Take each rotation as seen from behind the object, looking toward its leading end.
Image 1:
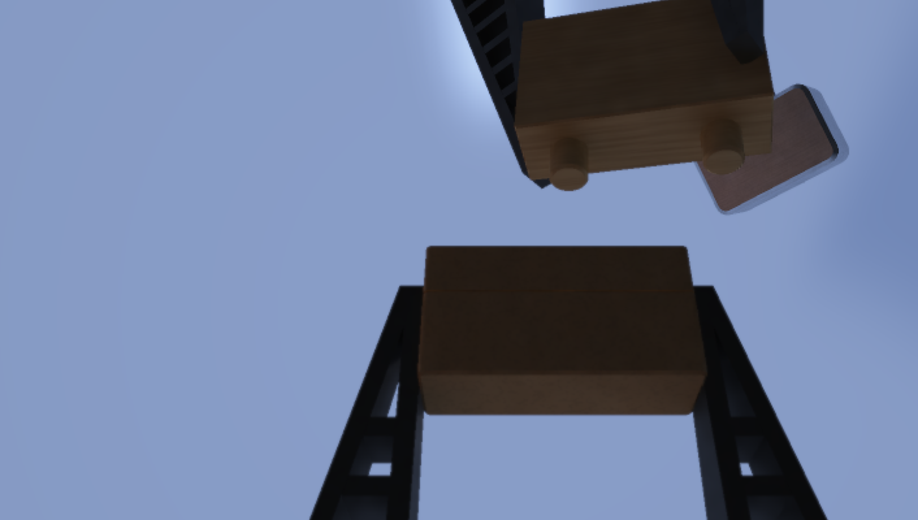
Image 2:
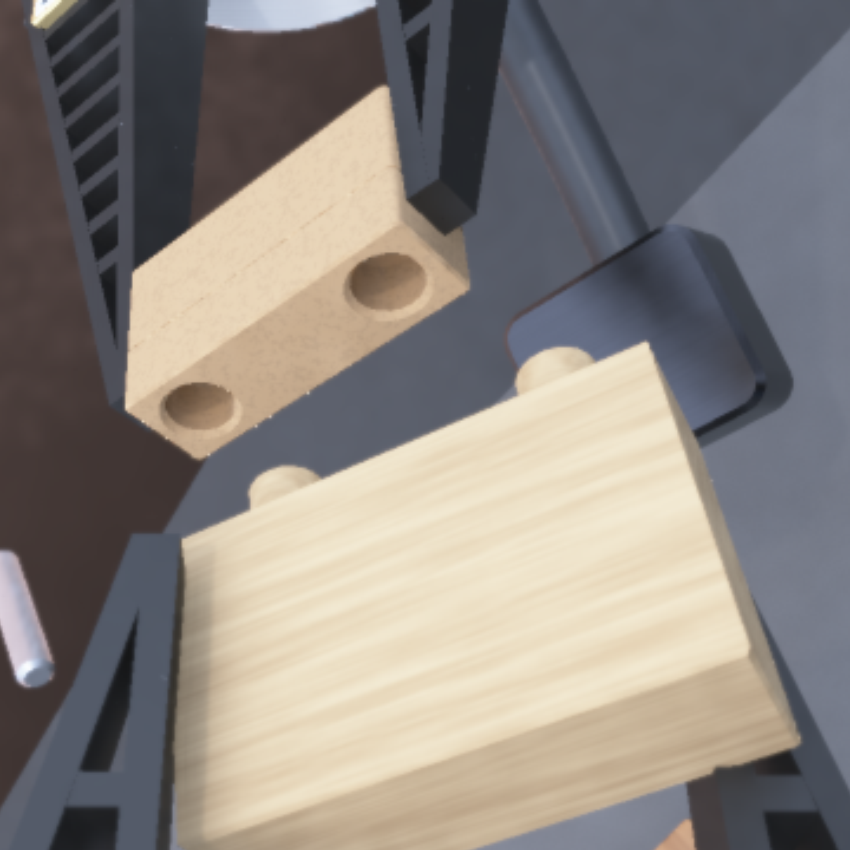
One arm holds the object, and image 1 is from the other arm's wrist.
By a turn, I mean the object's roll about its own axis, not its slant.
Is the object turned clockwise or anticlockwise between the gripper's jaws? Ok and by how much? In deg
28° anticlockwise
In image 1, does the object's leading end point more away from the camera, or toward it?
Toward
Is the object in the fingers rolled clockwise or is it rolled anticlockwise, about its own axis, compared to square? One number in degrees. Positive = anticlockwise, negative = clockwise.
+28
